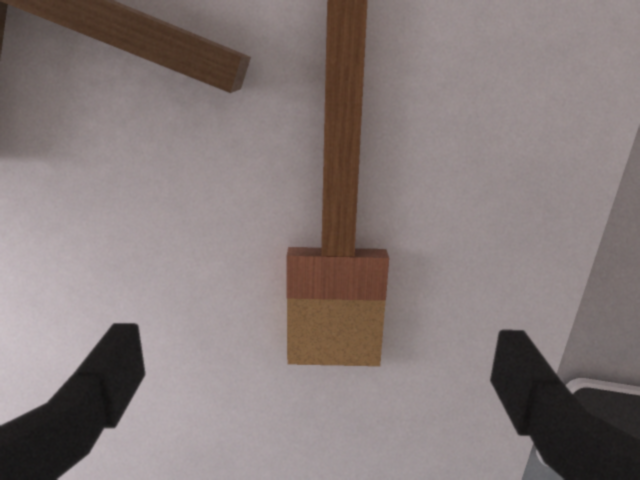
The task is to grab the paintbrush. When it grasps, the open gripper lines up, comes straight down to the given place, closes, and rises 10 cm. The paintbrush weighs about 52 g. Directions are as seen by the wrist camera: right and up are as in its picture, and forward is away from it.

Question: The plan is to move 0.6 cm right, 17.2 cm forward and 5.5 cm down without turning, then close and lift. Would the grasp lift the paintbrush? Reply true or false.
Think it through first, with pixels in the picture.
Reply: Open fingertips: (257, 372) and (400, 375)
Their height above the table: 0.4 cm
Way in: clear.
Between the pads: nothing. They close 0.6 cm to the side of it.
Answer: false

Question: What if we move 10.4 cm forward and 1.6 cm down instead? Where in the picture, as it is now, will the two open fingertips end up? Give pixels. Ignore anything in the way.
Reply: (225, 331) and (412, 334)

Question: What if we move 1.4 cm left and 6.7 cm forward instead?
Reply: (172, 310) and (396, 313)
